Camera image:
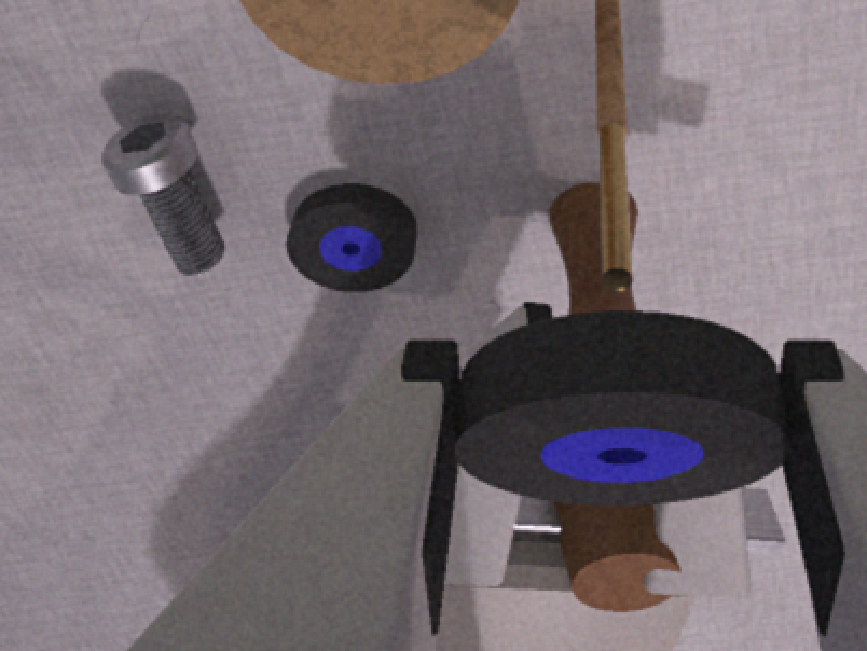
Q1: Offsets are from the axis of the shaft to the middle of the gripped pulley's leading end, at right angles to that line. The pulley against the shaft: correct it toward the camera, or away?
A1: away
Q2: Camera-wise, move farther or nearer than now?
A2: Farther
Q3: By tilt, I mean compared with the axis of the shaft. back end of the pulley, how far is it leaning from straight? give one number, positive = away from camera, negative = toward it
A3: +17.4°
